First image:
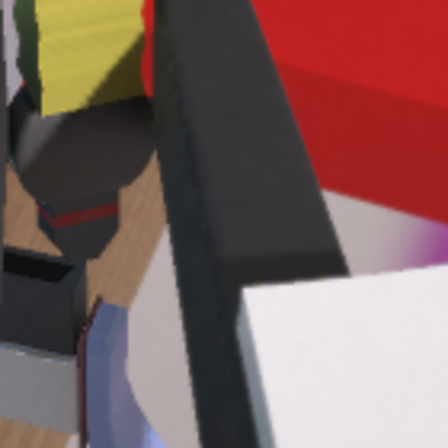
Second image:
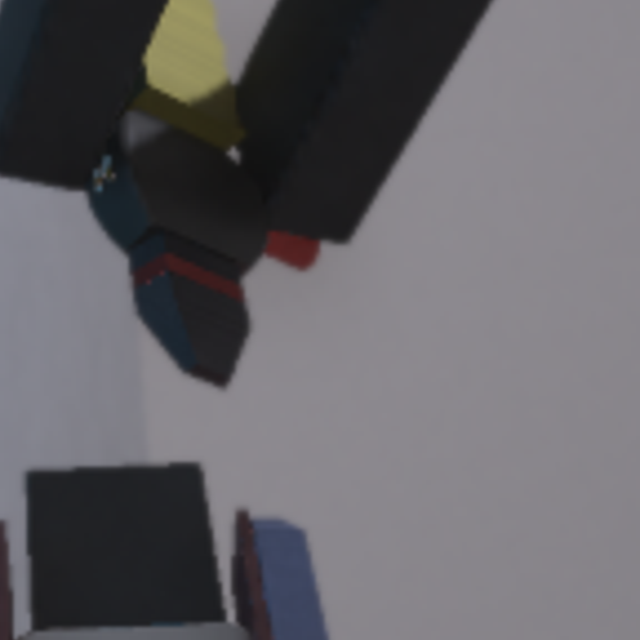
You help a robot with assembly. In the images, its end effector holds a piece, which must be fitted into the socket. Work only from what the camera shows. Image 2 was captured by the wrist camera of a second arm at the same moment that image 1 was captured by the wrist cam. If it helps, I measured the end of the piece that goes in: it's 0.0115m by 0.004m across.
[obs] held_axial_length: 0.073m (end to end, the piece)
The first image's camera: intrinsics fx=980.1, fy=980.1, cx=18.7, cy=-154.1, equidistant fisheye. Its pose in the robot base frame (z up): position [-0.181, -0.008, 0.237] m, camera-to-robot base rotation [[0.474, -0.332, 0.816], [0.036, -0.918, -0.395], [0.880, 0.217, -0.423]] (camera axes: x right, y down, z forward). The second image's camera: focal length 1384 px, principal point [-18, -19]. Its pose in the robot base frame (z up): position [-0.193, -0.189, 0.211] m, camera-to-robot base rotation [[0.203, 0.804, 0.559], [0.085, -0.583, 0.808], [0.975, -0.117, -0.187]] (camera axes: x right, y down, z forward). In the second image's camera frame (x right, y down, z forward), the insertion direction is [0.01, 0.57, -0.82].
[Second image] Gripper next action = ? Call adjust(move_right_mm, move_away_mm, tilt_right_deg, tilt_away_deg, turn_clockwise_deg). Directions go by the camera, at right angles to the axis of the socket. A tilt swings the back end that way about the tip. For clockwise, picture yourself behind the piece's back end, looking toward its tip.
adjust(-9.5, 3.0, 0, 0, 35)
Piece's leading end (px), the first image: [83, 258]
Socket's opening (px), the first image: [32, 267]
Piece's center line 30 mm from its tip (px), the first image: [79, 82]
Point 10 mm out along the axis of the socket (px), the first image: [30, 219]
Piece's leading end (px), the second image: [209, 376]
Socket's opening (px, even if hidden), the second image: [113, 492]
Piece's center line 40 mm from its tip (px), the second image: [156, 85]
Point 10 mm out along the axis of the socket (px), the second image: [104, 395]
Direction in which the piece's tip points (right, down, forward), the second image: [0.01, 0.58, -0.82]
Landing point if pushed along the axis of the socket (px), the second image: [223, 458]
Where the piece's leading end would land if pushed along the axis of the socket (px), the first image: [84, 298]
